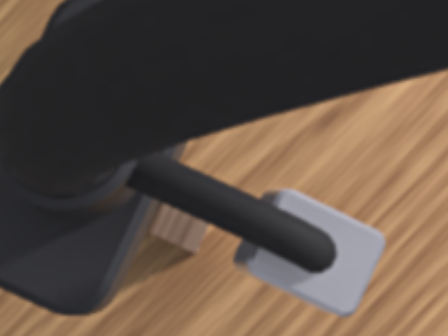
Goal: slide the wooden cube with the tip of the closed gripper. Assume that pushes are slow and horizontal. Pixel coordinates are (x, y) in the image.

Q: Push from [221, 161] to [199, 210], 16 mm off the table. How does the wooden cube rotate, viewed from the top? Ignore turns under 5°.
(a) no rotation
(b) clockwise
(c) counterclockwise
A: b
